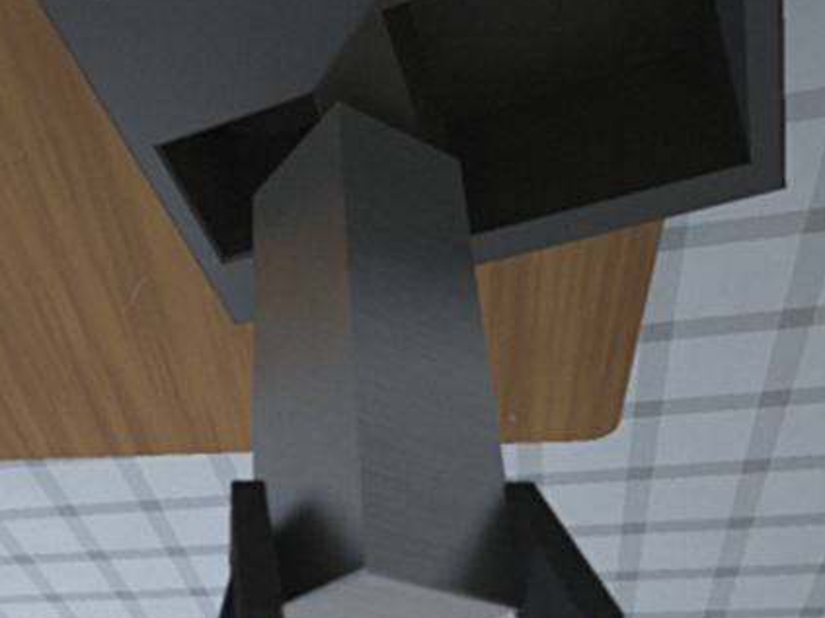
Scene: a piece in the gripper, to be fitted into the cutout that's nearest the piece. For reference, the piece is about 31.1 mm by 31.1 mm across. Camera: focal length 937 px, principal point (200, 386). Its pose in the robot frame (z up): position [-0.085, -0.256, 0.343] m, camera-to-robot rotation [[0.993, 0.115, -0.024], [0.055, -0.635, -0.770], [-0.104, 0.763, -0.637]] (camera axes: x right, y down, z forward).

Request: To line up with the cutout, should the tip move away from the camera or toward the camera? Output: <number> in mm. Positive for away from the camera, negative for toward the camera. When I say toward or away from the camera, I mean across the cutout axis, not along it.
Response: 6

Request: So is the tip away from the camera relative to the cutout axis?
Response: No

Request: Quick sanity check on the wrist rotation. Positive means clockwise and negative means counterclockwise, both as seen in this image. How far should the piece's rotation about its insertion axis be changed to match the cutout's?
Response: 35°

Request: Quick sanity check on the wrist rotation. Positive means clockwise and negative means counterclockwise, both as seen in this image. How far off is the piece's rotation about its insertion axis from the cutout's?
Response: -35°

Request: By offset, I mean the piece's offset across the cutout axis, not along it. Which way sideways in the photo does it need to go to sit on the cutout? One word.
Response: left

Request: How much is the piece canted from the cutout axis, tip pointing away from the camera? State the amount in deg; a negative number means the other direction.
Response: -9

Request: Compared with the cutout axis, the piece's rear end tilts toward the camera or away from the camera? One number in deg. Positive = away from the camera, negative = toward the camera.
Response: 9

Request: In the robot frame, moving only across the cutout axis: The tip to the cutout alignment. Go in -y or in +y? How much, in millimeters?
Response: -y, 8 mm

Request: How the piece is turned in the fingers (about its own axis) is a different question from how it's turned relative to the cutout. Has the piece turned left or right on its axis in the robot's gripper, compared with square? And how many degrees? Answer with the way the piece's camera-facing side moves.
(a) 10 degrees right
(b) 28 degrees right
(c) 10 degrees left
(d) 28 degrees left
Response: b

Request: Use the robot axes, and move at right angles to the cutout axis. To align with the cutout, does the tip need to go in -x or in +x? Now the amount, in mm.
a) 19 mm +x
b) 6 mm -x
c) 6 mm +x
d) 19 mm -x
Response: d

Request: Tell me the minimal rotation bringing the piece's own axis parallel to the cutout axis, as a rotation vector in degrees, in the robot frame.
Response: [-9, -4, 0]

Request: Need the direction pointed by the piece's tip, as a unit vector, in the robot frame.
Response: [-0.08, 0.15, -0.99]

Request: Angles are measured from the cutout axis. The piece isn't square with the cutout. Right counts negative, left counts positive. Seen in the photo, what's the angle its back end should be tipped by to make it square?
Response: 4°

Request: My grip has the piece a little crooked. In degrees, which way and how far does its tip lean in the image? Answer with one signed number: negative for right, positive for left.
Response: 4°

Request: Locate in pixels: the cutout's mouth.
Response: (263, 186)

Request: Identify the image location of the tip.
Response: (353, 175)

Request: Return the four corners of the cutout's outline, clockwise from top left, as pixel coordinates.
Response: (158, 148), (310, 96), (364, 222), (224, 261)

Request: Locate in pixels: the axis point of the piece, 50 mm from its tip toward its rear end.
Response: (366, 373)

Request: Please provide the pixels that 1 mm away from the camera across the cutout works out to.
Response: 3.6

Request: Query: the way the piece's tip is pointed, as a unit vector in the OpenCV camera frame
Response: [0.03, -0.86, 0.51]

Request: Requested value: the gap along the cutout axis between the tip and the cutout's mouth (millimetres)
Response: 4 mm

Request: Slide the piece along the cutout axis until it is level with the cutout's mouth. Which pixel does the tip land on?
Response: (353, 165)

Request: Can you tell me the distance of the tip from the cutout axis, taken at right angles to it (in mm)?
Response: 20 mm
